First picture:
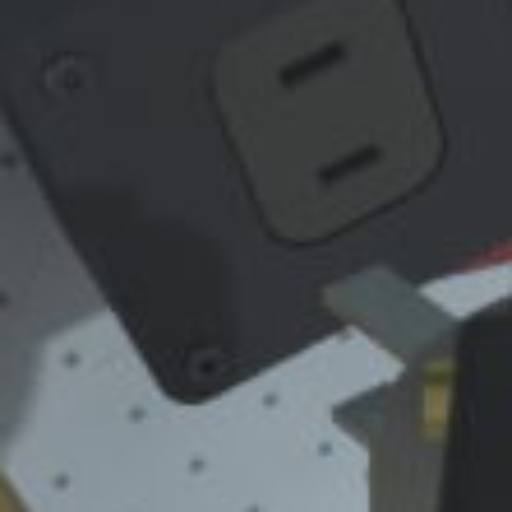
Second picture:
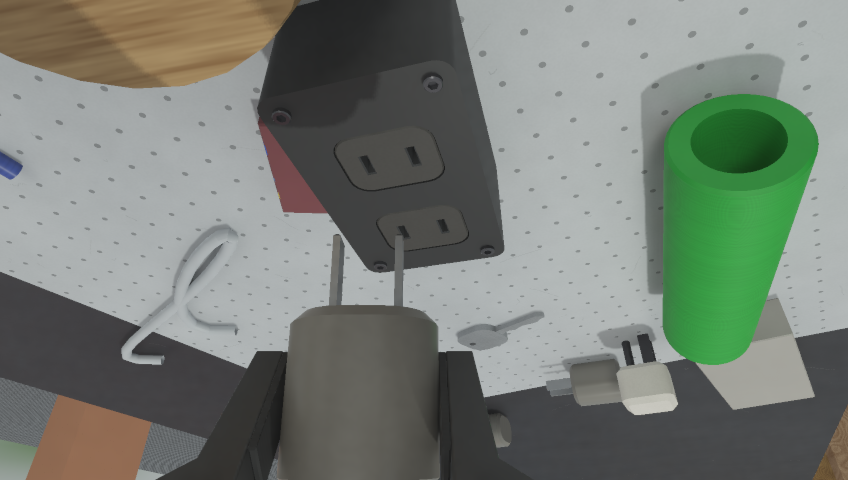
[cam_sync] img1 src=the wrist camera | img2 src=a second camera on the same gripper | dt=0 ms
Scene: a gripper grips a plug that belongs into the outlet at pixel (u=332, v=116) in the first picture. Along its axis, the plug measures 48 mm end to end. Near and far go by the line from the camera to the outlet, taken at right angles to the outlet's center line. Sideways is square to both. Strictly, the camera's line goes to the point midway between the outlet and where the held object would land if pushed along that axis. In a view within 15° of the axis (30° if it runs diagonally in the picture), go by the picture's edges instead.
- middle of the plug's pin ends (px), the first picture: x=353, y=341
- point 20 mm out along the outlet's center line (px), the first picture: x=415, y=213
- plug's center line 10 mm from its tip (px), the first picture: x=422, y=394
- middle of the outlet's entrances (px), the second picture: x=390, y=161
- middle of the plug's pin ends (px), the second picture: x=369, y=239
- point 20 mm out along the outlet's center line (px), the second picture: x=387, y=222
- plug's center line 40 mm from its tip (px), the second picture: x=361, y=442
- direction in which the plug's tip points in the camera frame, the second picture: [0.00, -0.93, 0.36]
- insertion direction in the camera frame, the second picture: [0.00, -0.83, 0.56]
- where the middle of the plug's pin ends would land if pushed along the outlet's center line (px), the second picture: x=377, y=127
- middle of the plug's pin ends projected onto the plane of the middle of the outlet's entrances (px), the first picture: x=221, y=166
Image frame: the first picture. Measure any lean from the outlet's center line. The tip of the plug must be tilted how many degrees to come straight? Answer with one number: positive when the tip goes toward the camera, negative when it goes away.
-7°
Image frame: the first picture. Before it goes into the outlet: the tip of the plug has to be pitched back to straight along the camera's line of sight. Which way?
Away from the lens
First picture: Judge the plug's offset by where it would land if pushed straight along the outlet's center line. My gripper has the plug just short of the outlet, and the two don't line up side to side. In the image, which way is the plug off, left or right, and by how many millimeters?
Left, 11.8 mm
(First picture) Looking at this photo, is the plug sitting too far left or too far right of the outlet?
It's sitting too far left.
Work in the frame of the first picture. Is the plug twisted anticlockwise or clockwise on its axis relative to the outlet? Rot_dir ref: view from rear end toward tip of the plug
clockwise
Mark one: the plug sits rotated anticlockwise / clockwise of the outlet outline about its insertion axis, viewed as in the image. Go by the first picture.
clockwise
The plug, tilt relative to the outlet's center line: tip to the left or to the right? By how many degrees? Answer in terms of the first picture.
left, 11°
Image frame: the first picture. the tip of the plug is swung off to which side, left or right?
left
